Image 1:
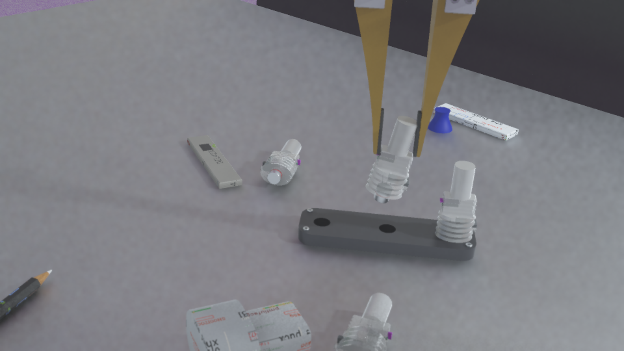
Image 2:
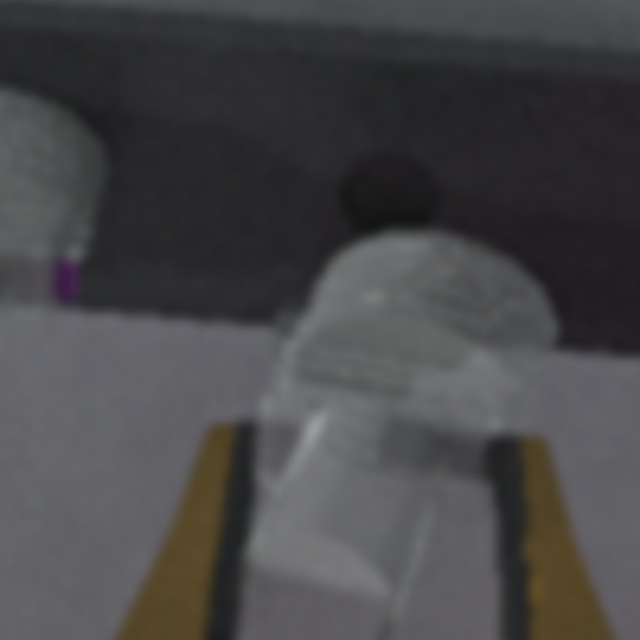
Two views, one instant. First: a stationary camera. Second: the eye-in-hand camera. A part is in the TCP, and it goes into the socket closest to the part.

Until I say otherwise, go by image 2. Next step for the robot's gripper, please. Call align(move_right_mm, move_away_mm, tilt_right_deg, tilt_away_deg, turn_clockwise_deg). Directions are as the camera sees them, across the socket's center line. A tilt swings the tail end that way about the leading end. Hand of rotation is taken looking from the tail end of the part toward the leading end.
align(-6.7, 0.7, 11, 3, 0)
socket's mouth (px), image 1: [387, 228]
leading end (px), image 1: [380, 199]
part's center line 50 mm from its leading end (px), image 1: [403, 134]
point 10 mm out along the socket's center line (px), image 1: [388, 215]
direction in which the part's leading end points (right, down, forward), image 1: [-0.23, 0.84, 0.50]
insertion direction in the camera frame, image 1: [-0.05, 0.89, 0.46]
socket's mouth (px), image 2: [389, 197]
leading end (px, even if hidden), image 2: [447, 289]
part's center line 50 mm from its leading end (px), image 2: [339, 542]
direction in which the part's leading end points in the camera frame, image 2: [0.21, -0.38, 0.90]
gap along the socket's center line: 22.9 mm
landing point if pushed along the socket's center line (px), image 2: [447, 193]
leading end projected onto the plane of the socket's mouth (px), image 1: [377, 228]

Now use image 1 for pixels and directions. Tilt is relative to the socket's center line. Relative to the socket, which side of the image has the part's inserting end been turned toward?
Left

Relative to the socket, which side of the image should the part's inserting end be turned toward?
Right
